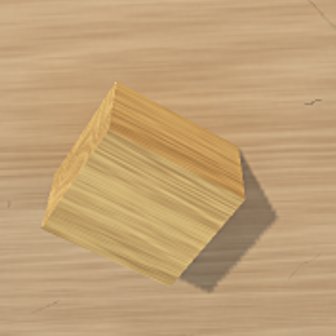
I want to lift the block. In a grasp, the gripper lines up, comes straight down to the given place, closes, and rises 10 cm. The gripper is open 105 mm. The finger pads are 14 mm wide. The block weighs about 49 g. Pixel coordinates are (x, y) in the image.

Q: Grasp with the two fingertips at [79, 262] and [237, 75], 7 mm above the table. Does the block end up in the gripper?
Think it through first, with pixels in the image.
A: Way in: clear.
The fingers overlap it by 25 mm from their tips.
Width at the pads: 48 mm
Once gripped, the pads press on it head-on.
Weight: about 49 g
Center of mass: [143, 186], 4 mm horizontally from the middle of where it's gripped
The pads can hold that.
Answer: Yes.
